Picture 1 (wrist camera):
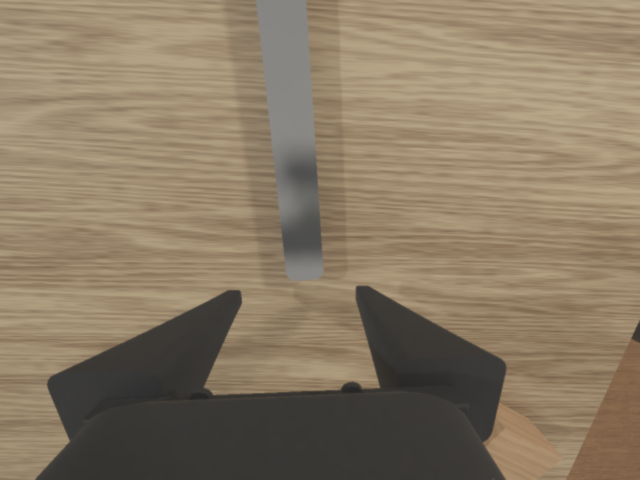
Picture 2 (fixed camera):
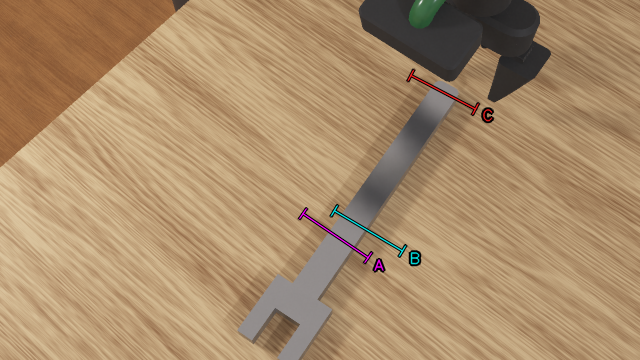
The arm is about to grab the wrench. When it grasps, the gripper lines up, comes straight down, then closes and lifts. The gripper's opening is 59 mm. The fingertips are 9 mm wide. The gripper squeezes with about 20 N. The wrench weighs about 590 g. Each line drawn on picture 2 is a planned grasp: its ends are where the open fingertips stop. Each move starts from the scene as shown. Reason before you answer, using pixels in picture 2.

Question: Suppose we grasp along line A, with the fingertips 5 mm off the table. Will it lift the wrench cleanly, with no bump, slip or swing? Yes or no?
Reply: Open fingertips: (303, 213) and (368, 257)
Way in: clear.
The fingers overlap it by 7 mm from their tips.
Width at the pads: 20 mm
Once gripped, the pads press on it head-on.
Weight: about 590 g
Center of mass: (355, 221), 17 mm horizontally from the middle of where it's gripped
The pads can hold that.
Answer: Yes

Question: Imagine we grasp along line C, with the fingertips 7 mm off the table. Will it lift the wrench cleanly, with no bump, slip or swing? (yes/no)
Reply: Open fingertips: (410, 75) and (475, 109)
Way in: clear.
The fingers overlap it by 6 mm from their tips.
Width at the pads: 20 mm
Once gripped, the pads press on it head-on.
Weight: about 590 g
Center of mass: (355, 221), 133 mm horizontally from the middle of where it's gripped
That's more twist than the pads can resist.
Answer: no
